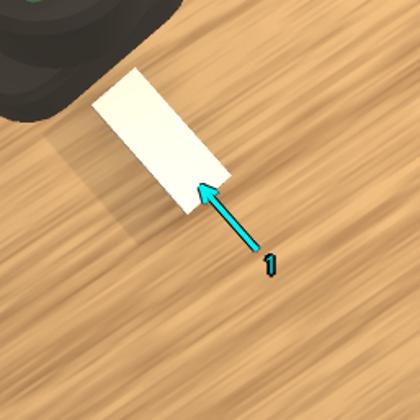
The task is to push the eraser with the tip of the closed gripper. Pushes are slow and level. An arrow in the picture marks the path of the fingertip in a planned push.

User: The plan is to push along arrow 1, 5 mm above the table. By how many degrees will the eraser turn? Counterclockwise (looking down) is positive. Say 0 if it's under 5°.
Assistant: 0
